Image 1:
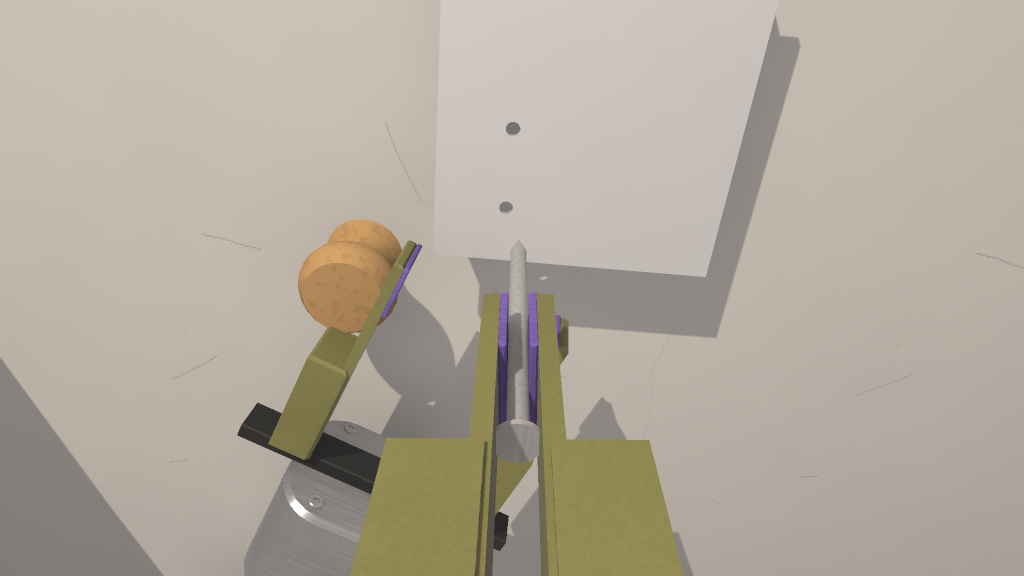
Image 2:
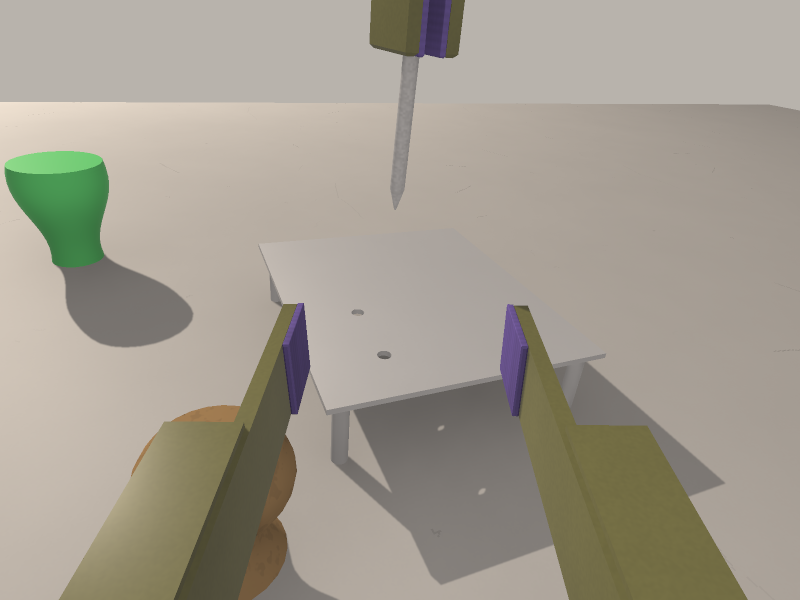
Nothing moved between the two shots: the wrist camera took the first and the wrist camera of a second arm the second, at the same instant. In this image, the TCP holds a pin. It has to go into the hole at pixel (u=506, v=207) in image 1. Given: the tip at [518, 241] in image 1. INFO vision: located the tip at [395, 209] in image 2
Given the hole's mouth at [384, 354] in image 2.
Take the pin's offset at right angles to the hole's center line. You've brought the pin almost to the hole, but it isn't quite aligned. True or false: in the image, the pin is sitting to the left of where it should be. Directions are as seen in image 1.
False
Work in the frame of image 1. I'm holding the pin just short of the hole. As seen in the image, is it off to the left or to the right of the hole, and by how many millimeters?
To the right, 3.8 mm
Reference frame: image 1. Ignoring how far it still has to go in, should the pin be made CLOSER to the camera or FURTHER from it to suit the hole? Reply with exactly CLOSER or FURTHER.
FURTHER
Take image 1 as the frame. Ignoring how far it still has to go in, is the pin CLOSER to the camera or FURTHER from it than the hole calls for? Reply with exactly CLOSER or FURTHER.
CLOSER
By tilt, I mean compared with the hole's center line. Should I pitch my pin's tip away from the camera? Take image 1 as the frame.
Yes.
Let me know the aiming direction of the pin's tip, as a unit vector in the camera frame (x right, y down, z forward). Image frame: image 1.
[0.01, -0.53, 0.85]
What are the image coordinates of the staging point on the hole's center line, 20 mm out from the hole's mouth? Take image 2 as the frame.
[388, 296]
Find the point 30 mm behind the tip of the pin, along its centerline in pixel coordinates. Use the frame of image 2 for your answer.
[407, 93]
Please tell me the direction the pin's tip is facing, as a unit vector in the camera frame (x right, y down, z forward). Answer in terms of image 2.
[-0.10, 0.84, 0.53]
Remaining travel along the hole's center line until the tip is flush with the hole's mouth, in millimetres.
42.3 mm
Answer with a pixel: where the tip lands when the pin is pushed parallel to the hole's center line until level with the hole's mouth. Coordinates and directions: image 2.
[384, 338]
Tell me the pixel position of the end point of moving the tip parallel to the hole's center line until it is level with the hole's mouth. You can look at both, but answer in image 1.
[518, 184]
